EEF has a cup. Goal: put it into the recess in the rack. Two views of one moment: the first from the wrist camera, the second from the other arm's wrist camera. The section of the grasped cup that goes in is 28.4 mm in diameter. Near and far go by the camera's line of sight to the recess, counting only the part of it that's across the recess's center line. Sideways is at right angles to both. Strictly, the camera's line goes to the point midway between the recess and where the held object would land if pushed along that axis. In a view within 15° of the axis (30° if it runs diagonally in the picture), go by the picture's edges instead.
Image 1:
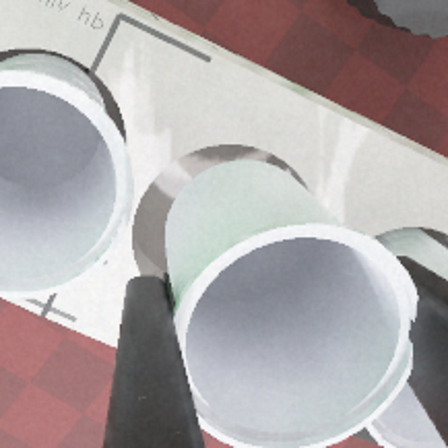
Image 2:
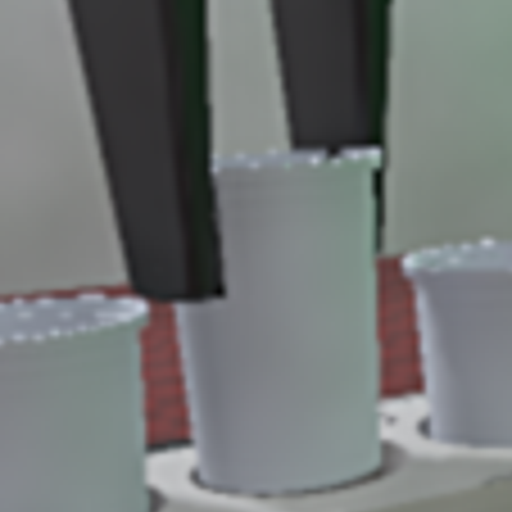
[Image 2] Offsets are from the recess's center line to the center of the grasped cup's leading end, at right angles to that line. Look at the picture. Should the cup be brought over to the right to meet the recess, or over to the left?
right
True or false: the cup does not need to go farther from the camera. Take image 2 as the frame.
False
